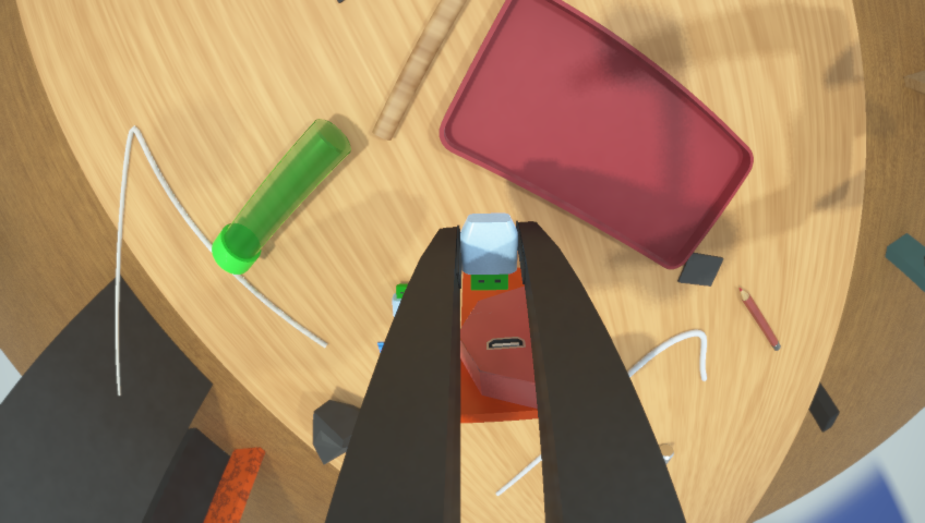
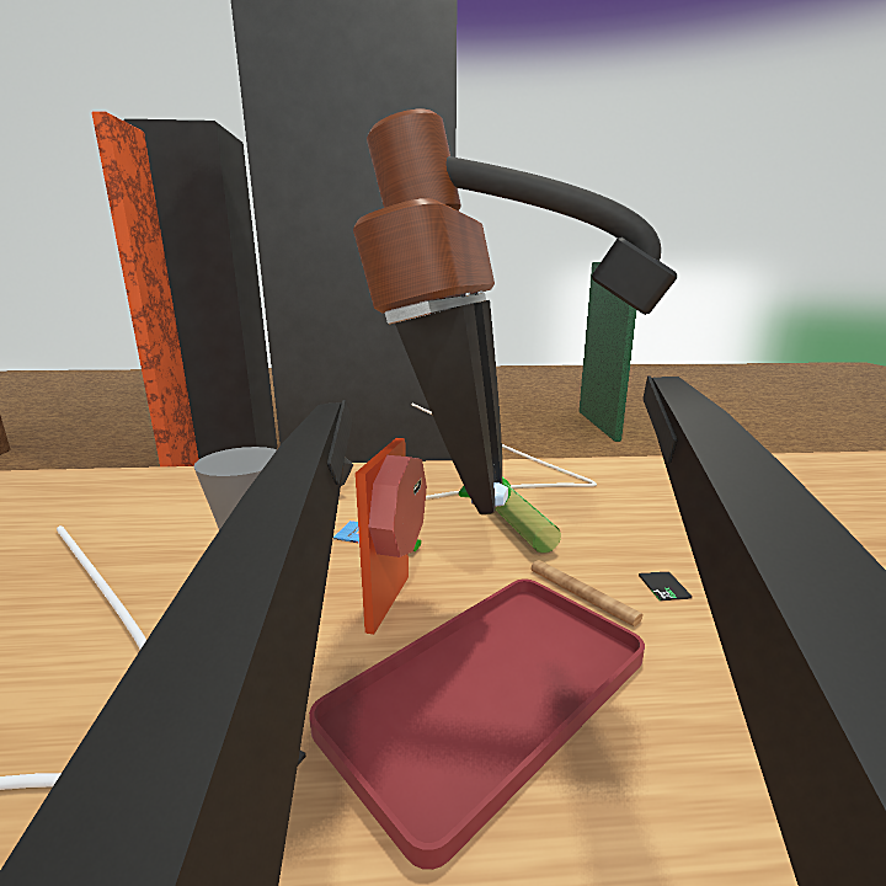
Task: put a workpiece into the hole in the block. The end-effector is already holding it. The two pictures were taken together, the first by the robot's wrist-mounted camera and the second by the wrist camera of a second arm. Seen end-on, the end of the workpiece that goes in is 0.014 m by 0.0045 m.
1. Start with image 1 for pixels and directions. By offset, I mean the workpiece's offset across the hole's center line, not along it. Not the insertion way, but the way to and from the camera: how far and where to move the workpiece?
1.5 mm closer to the camera

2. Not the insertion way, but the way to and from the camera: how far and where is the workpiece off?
1.5 mm too far from the camera

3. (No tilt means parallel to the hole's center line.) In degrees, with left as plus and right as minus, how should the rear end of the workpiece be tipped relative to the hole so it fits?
+3°

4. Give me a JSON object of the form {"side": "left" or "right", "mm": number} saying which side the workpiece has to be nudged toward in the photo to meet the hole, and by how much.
{"side": "right", "mm": 5.3}
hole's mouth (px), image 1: [505, 343]
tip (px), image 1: [489, 287]
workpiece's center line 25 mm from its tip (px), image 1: [489, 228]
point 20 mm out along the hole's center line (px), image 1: [504, 305]
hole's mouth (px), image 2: [417, 487]
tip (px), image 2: [461, 490]
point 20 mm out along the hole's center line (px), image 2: [447, 490]
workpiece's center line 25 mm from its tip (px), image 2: [499, 495]
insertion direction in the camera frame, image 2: [-0.97, -0.08, 0.24]
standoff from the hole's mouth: 2.83 cm
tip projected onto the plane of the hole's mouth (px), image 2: [420, 486]
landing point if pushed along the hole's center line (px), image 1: [493, 341]
